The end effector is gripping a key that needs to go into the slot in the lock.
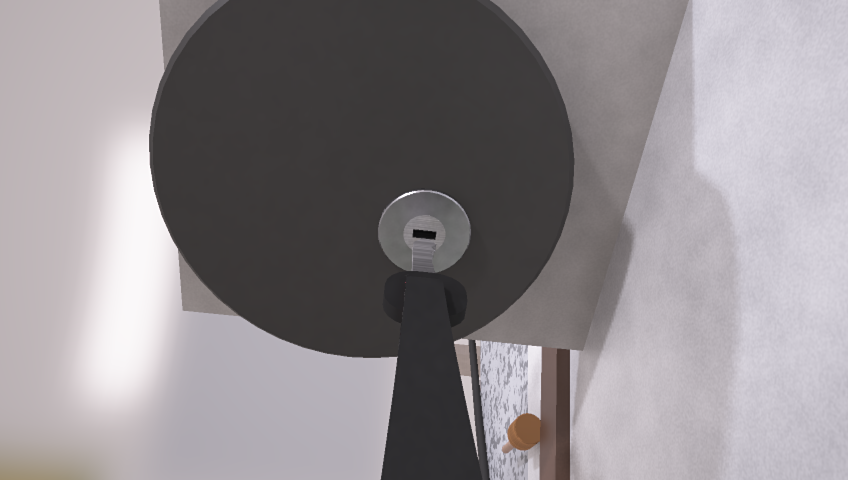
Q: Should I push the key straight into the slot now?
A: Yes. It's lined up and straight, so guide it straight in.
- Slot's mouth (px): (424, 234)
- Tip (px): (424, 242)
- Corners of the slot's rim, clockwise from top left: (413, 229), (436, 231), (435, 239), (412, 237)
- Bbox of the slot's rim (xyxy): [412, 229, 436, 239]
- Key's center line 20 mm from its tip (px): (424, 275)
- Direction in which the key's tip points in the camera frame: [0.00, -0.44, 0.90]
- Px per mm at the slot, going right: 3.3
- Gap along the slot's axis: 5.7 mm
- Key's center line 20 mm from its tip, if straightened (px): (424, 275)
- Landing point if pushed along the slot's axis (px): (424, 234)
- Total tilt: 0 degrees
